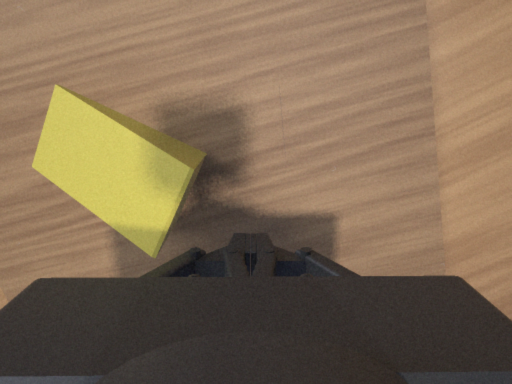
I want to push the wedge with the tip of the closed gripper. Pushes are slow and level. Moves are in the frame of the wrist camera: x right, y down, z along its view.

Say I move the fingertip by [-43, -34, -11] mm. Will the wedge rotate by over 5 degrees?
Yes
